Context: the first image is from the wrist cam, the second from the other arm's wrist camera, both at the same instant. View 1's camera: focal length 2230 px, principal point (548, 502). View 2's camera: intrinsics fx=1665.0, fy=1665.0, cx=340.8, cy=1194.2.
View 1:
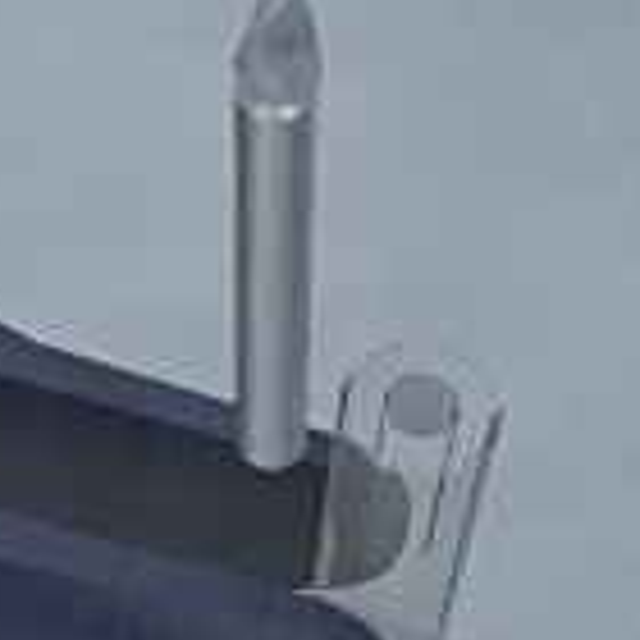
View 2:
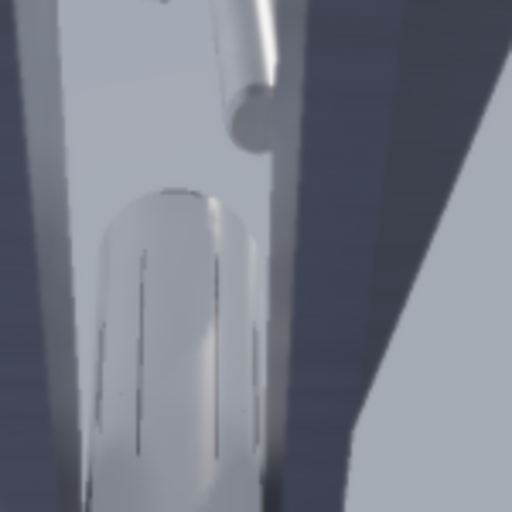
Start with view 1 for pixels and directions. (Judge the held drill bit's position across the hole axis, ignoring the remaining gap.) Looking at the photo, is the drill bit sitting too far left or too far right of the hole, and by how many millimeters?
Too far left, 7 mm
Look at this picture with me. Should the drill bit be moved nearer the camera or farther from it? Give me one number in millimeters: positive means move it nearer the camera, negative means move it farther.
-4 mm
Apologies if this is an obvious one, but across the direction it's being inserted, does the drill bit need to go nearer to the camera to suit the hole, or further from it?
further
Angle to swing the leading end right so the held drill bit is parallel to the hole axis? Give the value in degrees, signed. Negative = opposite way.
-3
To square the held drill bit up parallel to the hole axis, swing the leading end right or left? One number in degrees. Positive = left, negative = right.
3
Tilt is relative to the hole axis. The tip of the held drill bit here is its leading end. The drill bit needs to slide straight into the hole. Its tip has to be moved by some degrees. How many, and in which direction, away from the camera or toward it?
5 degrees, away from the camera.
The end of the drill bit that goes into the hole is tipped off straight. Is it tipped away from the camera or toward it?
toward
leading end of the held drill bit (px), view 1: (271, 444)
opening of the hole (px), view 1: (421, 405)
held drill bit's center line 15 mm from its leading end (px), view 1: (274, 246)
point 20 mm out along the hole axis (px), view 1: (470, 162)
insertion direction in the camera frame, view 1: [-0.16, 0.50, 0.85]
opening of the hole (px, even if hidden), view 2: (180, 265)
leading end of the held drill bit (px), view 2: (260, 124)
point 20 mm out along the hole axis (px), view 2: (183, 49)
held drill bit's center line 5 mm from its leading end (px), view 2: (251, 59)
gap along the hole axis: 0 mm
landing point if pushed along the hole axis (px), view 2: (260, 127)
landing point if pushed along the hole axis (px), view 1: (271, 447)
